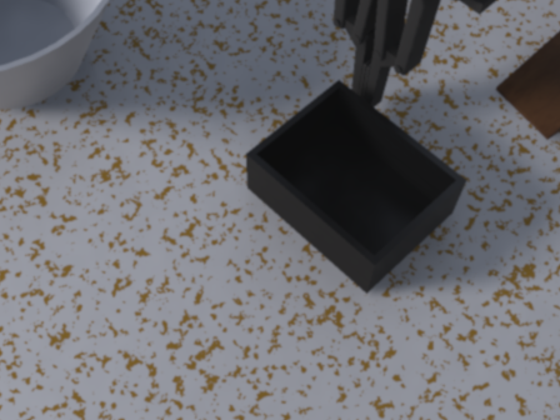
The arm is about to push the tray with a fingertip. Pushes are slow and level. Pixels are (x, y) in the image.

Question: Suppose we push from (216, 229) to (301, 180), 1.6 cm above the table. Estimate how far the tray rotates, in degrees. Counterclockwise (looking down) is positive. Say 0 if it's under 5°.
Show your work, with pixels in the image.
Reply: In the image, it goes mostly right.
The center of mass is at (351, 188).
The push's line passes above the center of mass.
Pushing right, above the center of mass, turns it clockwise.
Answer: -10
